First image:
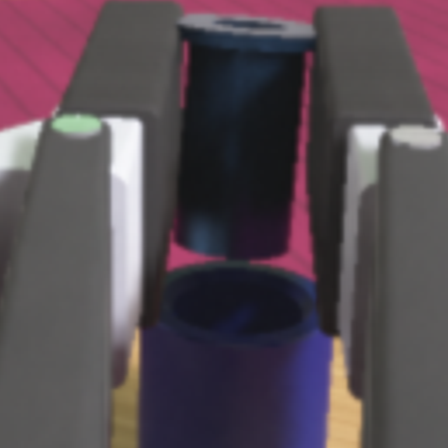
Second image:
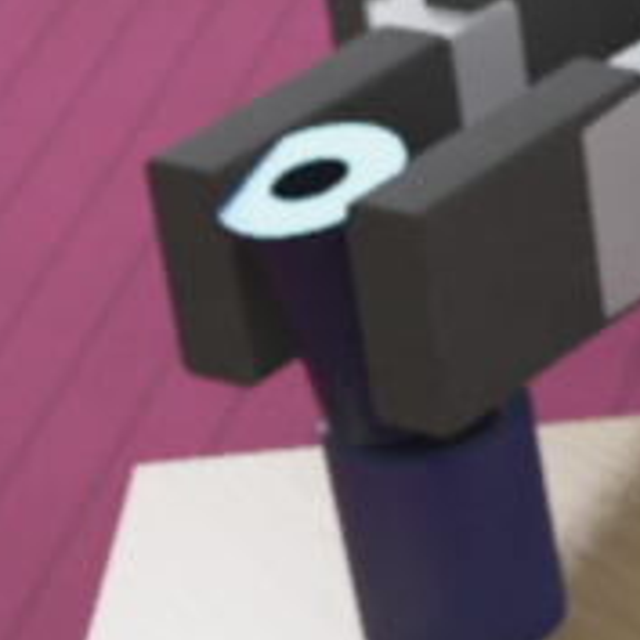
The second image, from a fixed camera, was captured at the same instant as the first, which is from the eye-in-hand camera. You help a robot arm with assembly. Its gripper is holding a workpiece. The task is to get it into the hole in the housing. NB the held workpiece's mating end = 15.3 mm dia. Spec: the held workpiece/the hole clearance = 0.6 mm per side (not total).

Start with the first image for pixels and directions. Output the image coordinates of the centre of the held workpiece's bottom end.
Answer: [231, 243]
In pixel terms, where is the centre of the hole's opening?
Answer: [237, 299]
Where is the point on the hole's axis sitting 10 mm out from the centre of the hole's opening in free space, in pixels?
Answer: [240, 225]
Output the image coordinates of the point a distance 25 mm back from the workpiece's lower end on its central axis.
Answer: [247, 54]
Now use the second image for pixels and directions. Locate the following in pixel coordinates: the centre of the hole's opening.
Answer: [424, 412]
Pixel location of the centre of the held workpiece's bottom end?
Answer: [388, 404]
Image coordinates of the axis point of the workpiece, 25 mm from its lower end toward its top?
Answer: [320, 209]
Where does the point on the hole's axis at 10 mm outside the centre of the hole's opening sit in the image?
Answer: [408, 332]
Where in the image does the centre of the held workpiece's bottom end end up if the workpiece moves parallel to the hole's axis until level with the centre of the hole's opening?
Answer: [396, 441]
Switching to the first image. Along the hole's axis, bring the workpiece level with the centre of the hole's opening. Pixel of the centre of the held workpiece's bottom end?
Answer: [229, 276]
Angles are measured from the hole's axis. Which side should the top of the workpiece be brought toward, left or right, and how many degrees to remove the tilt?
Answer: Left, 2°
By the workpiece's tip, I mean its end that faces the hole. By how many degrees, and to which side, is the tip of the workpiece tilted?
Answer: 2° to the left
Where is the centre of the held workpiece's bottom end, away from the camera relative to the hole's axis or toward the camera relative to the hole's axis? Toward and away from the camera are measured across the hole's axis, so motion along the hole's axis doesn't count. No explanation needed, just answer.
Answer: Away
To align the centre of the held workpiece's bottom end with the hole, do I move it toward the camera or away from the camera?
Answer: Toward
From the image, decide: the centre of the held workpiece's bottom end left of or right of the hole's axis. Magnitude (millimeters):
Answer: Left, 1.1 mm
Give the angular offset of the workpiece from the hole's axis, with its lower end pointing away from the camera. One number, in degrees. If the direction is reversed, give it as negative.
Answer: -8
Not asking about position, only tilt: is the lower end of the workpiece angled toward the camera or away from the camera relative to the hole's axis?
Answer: Toward
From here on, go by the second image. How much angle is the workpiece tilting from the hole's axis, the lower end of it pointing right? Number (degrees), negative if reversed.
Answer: 7
